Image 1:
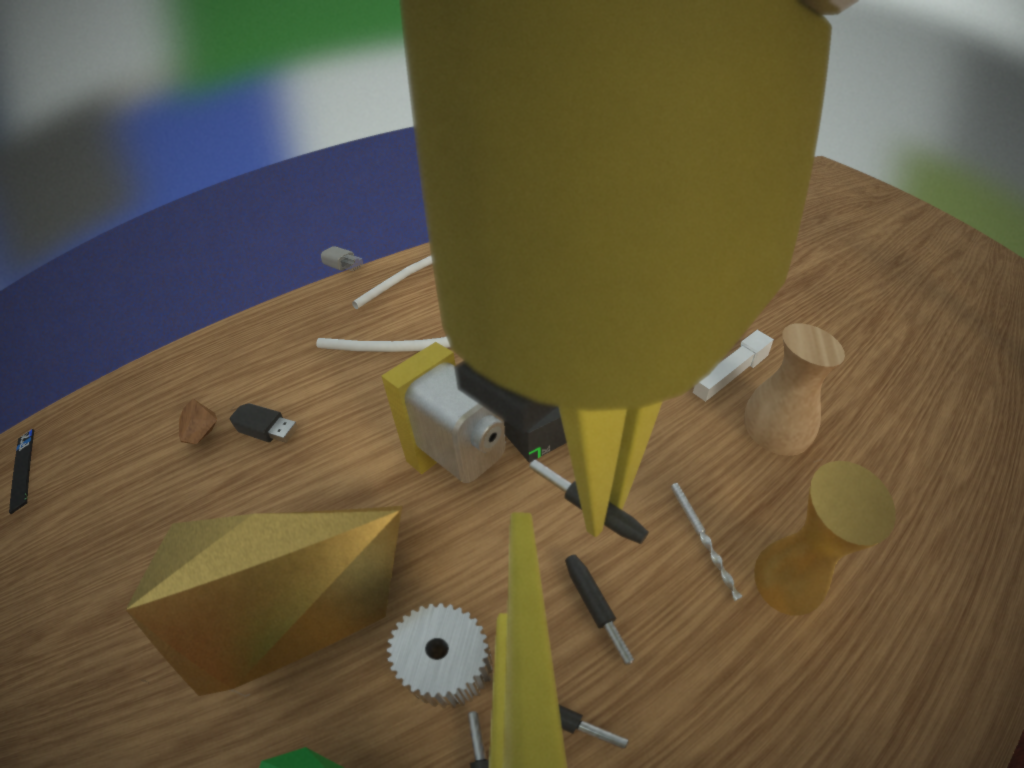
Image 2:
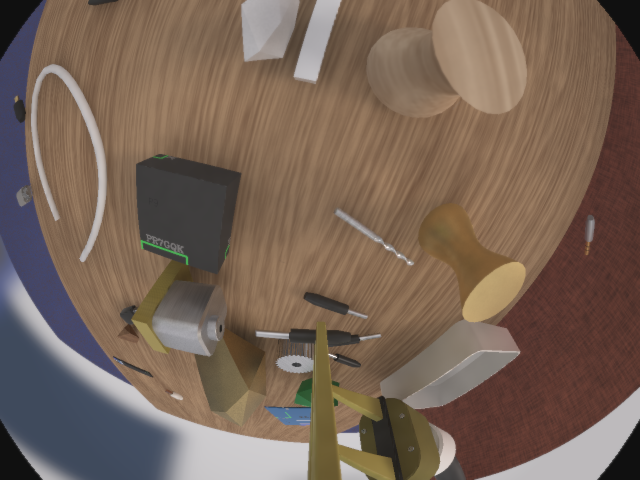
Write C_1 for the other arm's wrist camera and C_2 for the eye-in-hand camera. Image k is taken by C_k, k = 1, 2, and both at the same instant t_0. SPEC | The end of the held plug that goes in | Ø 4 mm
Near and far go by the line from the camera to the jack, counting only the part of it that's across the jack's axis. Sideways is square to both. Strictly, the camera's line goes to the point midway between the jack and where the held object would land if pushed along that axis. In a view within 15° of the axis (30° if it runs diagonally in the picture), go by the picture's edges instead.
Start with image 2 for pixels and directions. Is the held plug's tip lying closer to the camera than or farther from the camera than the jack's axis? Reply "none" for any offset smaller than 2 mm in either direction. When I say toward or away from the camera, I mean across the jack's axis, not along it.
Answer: none
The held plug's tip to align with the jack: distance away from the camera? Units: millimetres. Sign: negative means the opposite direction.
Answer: 0.1
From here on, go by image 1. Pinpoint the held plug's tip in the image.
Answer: (532, 463)
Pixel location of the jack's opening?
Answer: (492, 437)
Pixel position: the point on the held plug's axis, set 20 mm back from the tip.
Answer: (575, 492)
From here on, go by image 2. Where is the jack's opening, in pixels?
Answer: (220, 328)
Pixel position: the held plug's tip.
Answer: (255, 332)
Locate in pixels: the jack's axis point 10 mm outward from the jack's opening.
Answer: (238, 330)
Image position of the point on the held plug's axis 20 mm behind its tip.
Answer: (294, 335)
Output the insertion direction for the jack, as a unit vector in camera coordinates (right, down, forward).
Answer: [-1.00, -0.05, -0.05]
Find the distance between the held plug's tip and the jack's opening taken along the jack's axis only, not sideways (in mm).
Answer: 19.7
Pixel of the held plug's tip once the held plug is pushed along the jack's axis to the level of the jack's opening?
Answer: (220, 328)
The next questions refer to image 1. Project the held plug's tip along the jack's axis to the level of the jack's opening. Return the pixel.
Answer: (492, 437)
